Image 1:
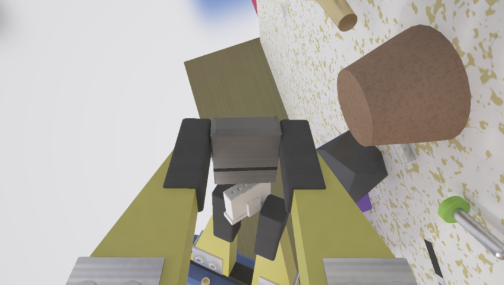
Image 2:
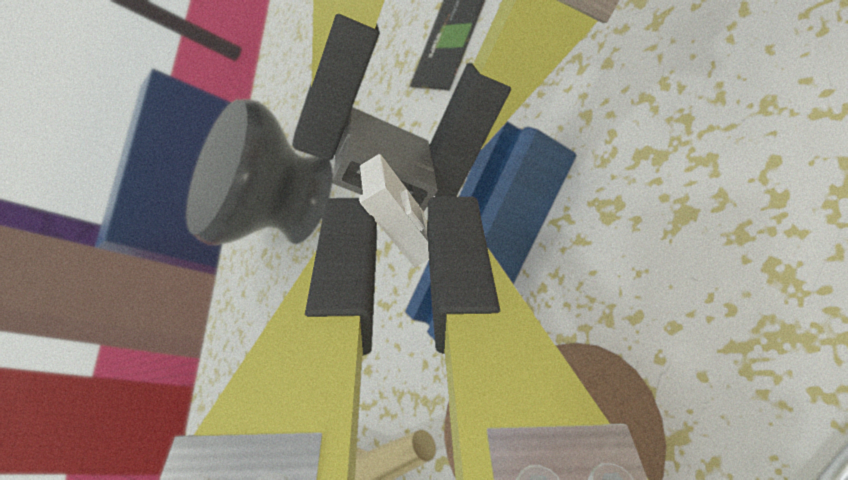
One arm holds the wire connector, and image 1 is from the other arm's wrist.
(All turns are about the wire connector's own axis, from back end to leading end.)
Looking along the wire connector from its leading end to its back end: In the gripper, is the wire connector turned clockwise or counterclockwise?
Clockwise
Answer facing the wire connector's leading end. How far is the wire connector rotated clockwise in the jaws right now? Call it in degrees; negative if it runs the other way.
31
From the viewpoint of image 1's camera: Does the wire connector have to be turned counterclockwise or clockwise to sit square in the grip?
Counterclockwise
